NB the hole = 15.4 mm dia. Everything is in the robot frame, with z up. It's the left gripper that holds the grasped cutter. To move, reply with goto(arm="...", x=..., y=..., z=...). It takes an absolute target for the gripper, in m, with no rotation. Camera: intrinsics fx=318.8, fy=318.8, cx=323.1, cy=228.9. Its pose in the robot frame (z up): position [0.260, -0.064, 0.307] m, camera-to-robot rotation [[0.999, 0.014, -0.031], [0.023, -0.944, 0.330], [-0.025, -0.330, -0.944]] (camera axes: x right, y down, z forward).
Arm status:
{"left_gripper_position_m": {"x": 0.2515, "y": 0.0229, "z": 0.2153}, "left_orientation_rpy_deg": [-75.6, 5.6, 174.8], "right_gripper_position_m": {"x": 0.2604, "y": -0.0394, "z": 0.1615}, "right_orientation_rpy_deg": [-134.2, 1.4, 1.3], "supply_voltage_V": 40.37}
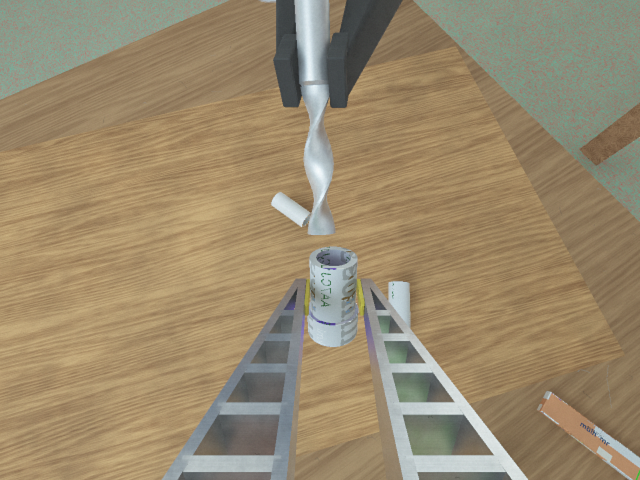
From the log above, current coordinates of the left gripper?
{"x": 0.2515, "y": 0.0229, "z": 0.2153}
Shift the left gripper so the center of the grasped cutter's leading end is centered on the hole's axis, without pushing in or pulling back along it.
goto(arm="left", x=0.2567, y=0.0224, z=0.2158)
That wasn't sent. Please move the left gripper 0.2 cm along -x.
goto(arm="left", x=0.2495, y=0.0229, z=0.2153)
